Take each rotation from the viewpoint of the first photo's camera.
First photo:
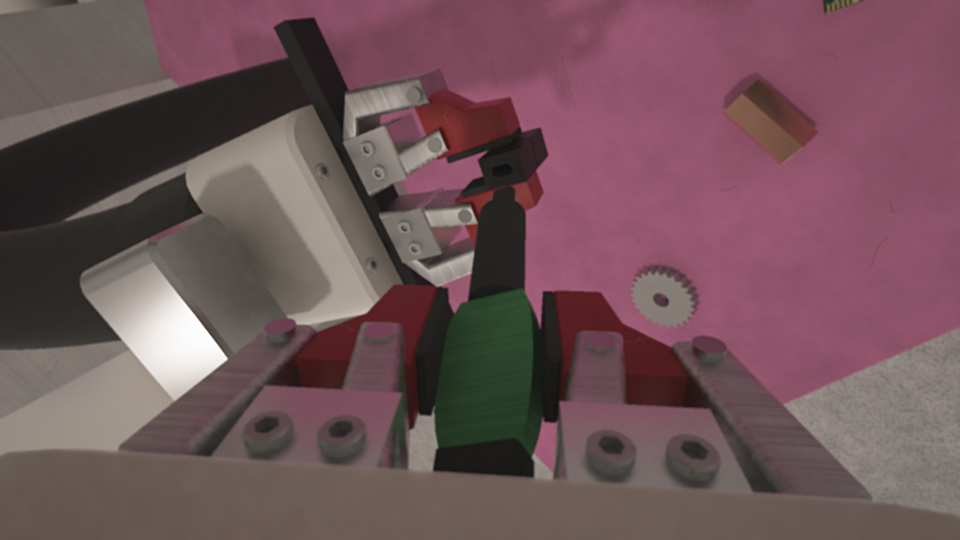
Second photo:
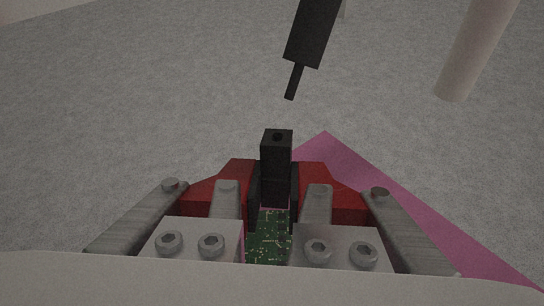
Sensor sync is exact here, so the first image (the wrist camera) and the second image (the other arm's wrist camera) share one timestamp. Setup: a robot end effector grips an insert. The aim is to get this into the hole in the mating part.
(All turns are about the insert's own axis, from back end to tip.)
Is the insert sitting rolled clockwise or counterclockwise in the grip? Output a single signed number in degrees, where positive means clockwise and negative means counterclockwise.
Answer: -21.6
